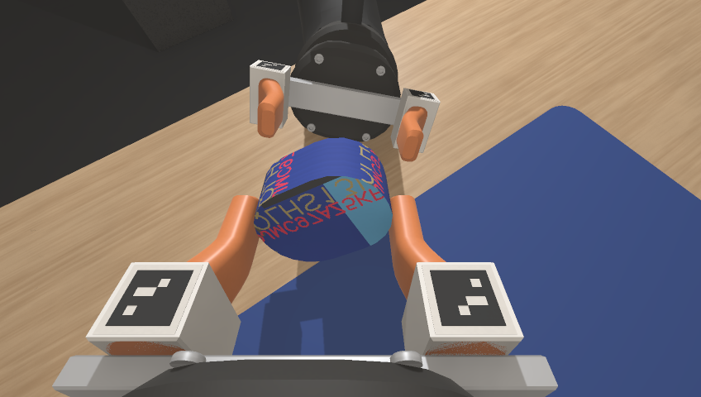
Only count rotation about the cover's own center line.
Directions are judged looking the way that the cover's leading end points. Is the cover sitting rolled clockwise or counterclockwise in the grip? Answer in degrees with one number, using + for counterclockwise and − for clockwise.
27
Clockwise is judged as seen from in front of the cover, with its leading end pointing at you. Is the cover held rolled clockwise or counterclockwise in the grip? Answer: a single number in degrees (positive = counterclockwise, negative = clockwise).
-27
